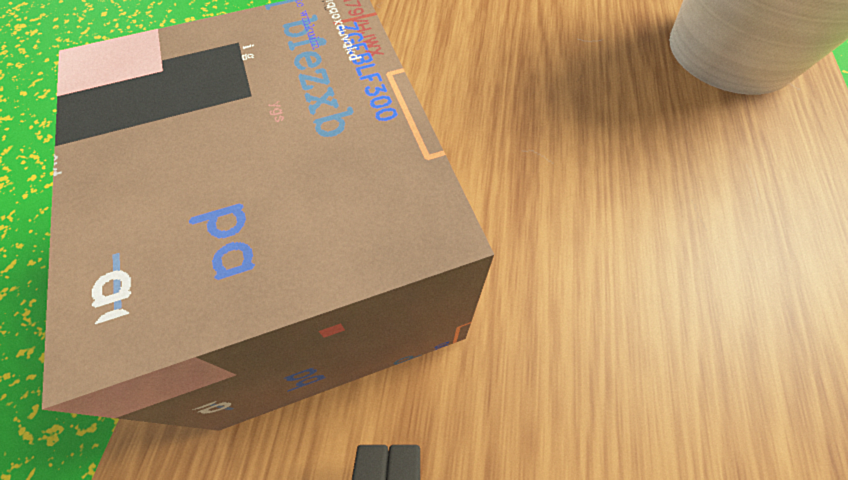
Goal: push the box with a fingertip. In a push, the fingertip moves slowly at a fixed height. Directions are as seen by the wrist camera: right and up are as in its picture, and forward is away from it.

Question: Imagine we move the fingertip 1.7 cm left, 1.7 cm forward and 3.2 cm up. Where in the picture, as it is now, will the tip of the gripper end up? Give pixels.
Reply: (339, 332)

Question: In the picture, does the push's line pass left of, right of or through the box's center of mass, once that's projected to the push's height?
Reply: Through it

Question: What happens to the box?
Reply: It slides along with almost no turn.
